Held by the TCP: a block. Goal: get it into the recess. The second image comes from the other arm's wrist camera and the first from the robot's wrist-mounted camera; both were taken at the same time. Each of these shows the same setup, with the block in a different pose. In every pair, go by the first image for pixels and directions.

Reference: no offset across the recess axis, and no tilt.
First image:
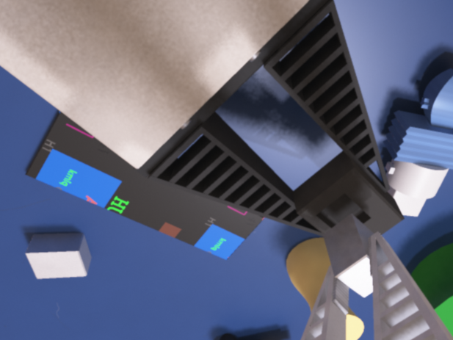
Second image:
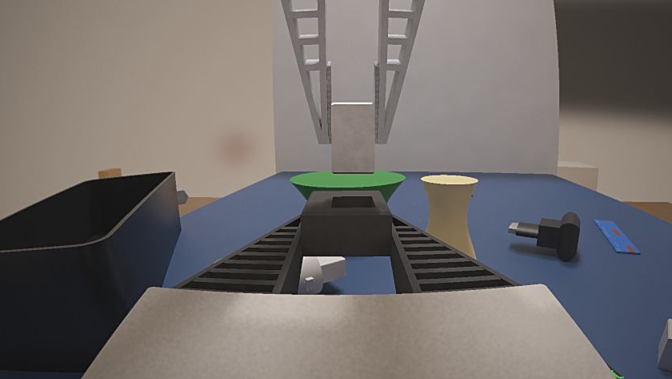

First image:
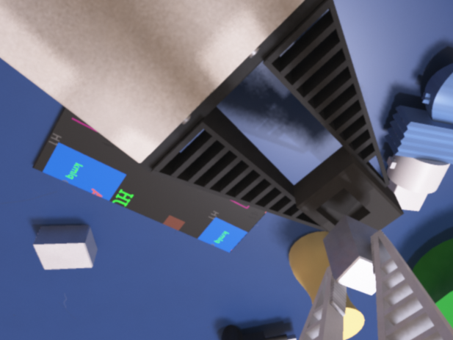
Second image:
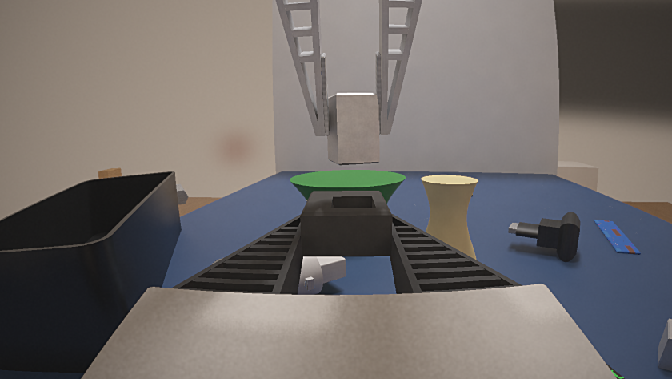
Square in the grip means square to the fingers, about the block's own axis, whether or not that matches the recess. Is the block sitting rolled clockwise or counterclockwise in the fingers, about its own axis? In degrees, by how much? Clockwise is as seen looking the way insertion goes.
14° counterclockwise
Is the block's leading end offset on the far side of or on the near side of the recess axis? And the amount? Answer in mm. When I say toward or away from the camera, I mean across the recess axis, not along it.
0.1 mm to the near side
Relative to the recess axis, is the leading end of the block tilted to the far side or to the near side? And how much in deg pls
1° to the far side
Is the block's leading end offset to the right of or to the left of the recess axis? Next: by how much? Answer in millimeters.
0.0 mm
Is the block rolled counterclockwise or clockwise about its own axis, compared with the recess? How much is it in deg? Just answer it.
13° counterclockwise
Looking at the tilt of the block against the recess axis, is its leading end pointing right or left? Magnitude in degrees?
1° left
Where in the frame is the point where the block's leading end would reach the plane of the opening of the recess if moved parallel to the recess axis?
x=343, y=211

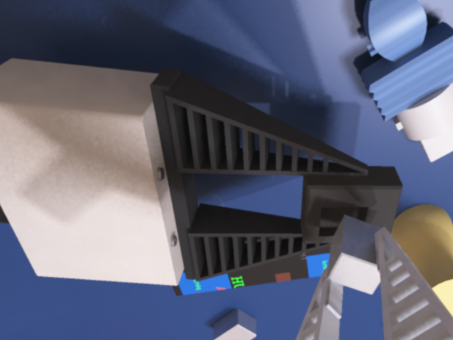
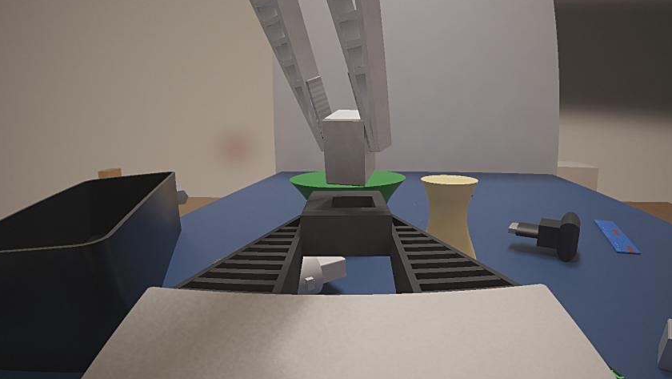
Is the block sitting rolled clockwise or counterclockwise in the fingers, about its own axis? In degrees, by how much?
28° counterclockwise
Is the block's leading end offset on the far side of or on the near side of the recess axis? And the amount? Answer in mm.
1.5 mm to the far side
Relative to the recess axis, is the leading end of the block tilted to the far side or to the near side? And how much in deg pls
6° to the far side
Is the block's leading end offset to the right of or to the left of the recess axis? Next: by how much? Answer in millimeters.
5.1 mm right
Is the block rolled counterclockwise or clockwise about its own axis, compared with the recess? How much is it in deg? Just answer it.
16° clockwise
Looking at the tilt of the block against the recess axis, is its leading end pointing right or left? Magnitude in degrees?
11° right
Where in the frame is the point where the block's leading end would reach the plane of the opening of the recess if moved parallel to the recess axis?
x=355, y=221

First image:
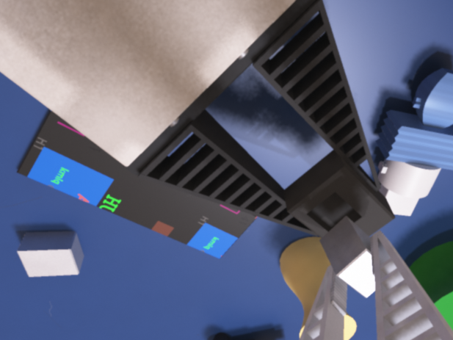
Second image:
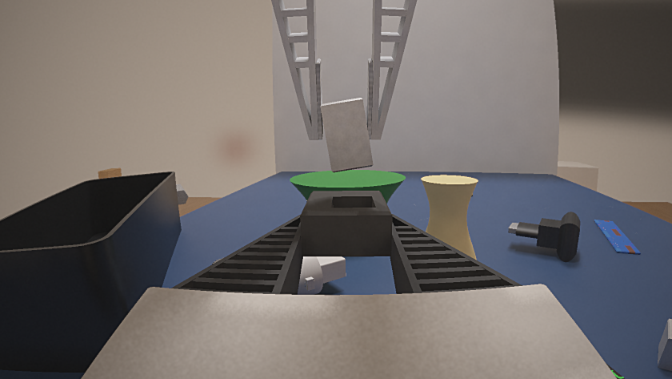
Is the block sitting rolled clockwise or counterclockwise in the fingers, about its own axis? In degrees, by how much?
0°
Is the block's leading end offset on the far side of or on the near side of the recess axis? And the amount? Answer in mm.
2.7 mm to the far side
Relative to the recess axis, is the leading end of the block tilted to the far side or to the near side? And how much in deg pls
7° to the far side
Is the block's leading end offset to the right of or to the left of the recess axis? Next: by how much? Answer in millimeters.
1.5 mm right
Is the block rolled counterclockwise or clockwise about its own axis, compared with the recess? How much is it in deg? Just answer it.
0°
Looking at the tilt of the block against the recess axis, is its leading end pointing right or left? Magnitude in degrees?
7° left
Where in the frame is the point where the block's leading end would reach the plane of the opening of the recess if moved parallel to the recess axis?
x=339, y=218

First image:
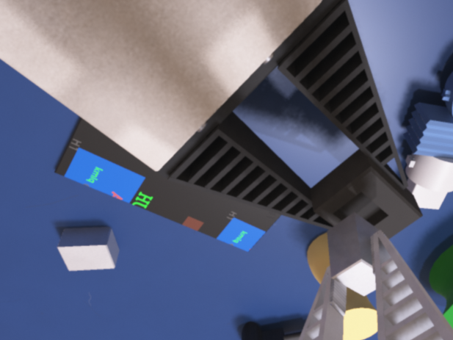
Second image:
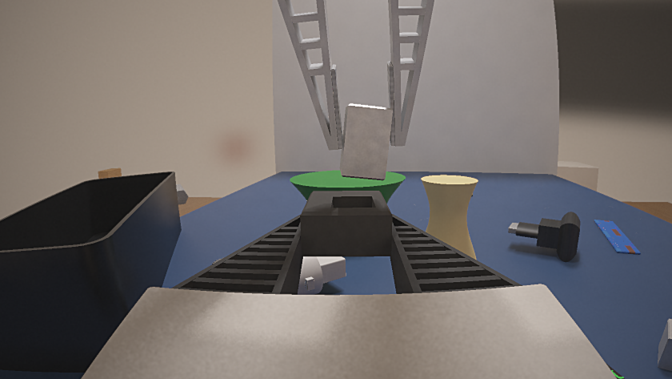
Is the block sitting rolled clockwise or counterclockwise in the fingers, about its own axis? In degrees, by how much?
6° counterclockwise
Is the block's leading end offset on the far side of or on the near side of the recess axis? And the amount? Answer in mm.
2.1 mm to the near side
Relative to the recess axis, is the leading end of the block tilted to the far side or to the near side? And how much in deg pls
3° to the near side
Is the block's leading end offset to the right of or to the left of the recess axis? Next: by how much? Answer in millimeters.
4.2 mm left
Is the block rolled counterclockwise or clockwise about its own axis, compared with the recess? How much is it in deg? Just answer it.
3° counterclockwise
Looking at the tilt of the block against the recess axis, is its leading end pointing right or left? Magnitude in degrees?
5° right
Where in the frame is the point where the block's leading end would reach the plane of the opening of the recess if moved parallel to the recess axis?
x=350, y=214
